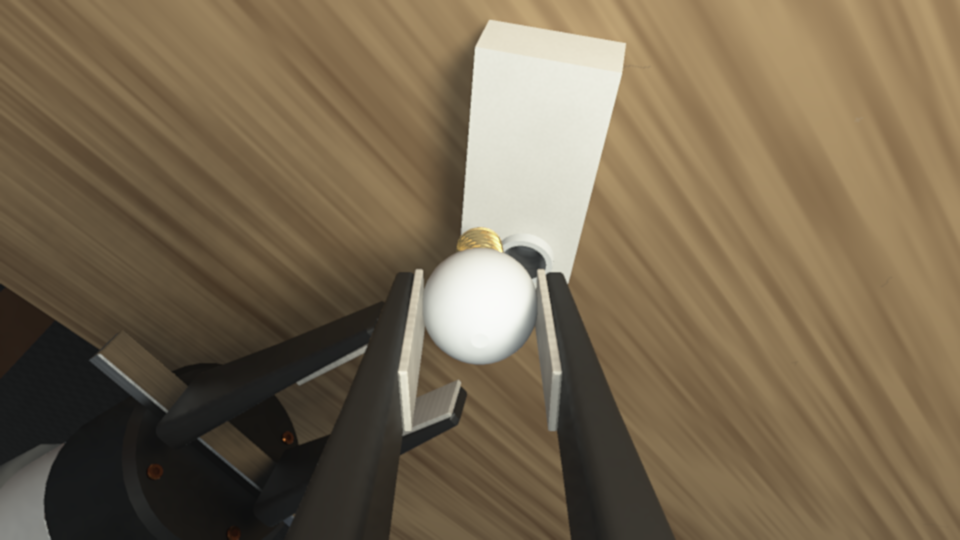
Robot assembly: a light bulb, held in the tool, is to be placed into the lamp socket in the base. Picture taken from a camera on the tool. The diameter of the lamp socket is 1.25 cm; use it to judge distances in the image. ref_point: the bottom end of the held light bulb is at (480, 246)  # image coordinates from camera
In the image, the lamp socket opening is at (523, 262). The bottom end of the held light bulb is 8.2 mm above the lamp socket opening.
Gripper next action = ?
Tilt the light bulb's rear end 10 deg left and 16 deg away from the camera, pivoting on its leading end. Shift the light bulb 12.3 mm right and 9.1 mm away from the camera. Then slide it straight in.
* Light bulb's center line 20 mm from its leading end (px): (480, 288)
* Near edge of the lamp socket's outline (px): (528, 246)
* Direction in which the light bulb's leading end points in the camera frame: [0.00, -0.51, 0.86]
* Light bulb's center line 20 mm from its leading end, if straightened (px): (461, 302)
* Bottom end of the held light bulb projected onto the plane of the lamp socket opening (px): (486, 226)
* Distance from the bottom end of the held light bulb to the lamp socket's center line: 15.3 mm
